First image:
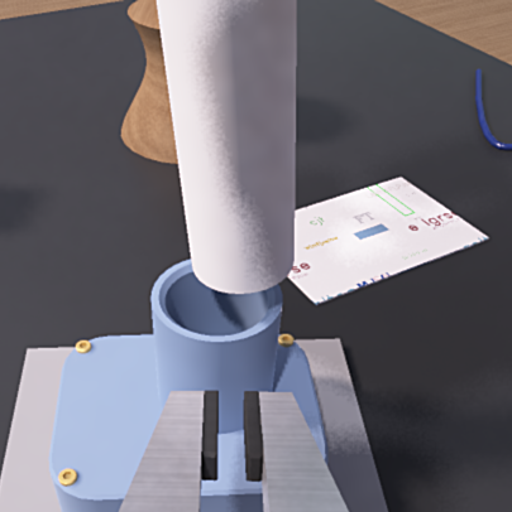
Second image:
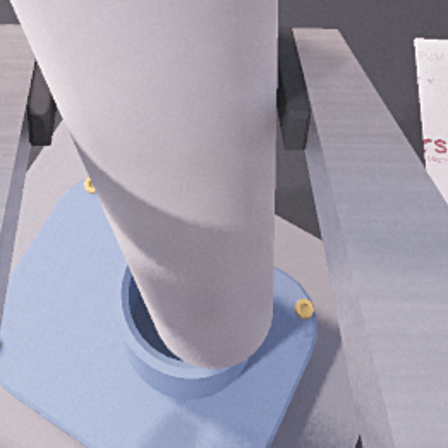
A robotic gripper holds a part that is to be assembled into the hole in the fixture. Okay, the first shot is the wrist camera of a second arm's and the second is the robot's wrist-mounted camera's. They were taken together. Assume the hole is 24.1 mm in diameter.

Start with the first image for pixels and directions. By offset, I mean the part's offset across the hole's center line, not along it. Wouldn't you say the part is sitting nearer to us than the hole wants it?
Yes
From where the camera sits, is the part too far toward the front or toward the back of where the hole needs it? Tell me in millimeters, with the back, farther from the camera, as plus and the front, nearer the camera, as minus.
-1 mm
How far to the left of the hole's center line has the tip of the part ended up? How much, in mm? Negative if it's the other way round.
-6
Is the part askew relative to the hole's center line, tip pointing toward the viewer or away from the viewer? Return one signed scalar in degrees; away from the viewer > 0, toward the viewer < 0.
1
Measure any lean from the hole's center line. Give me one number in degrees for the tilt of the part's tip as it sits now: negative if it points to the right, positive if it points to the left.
-5°
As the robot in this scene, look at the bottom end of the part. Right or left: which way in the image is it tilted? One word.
right
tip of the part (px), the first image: (243, 259)
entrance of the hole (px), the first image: (216, 295)
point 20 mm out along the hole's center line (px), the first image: (218, 222)
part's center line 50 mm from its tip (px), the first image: (227, 16)
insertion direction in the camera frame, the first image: [0.00, 0.71, 0.70]
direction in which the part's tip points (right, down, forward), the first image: [0.09, 0.70, 0.71]
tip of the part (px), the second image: (212, 303)
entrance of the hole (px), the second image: (189, 293)
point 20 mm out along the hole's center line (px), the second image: (191, 268)
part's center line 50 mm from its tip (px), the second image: (192, 209)
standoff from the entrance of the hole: 11 mm
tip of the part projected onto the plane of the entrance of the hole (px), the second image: (209, 316)
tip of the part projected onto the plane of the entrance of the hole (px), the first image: (240, 299)
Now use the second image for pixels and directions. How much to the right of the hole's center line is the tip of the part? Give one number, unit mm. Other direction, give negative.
4
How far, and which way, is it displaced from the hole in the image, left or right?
4 mm right
